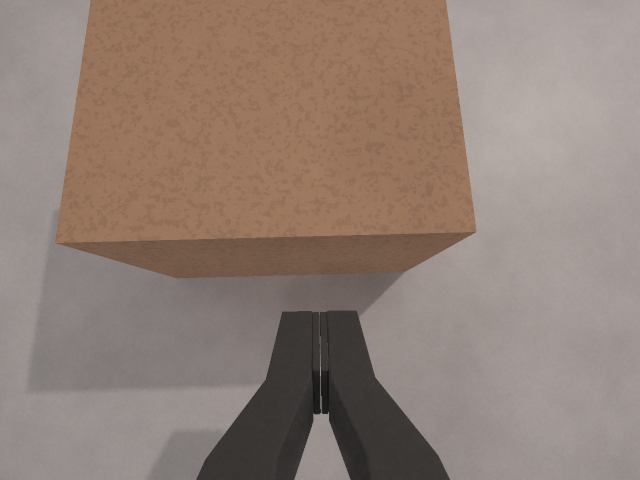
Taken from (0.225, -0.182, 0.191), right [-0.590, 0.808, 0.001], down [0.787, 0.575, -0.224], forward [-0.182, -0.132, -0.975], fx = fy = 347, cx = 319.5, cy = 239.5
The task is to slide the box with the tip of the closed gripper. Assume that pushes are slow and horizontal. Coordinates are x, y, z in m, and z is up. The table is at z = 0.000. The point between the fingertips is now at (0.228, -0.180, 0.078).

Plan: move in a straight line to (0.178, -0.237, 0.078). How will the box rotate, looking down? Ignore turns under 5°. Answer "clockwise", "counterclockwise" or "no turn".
no turn
